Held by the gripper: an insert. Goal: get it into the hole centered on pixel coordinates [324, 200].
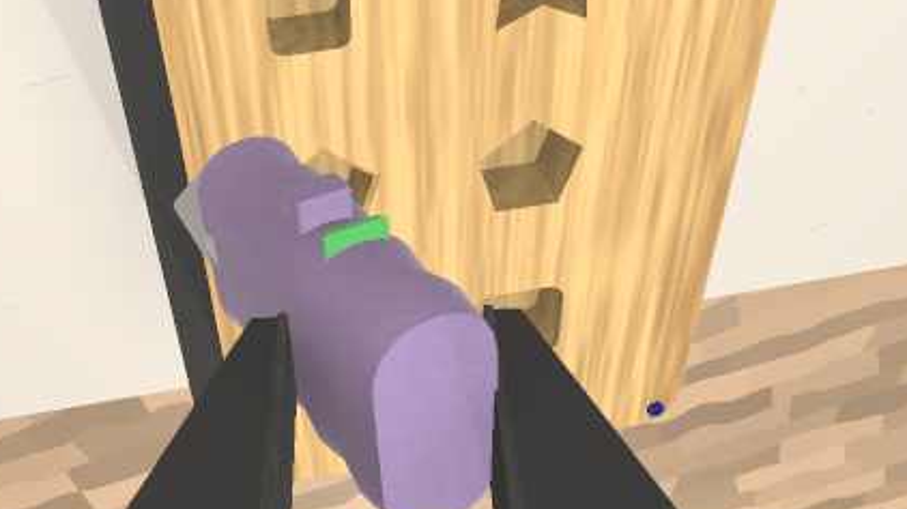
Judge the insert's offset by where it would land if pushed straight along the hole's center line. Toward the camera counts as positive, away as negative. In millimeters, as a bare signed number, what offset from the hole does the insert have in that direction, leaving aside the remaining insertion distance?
15.4
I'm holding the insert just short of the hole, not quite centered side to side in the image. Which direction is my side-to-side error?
Leftward.
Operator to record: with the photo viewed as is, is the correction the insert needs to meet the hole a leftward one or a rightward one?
Rightward
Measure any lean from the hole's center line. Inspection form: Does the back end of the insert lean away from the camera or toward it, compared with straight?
The back end leans 7° toward the camera.
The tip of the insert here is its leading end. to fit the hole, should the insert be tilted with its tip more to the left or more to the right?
right
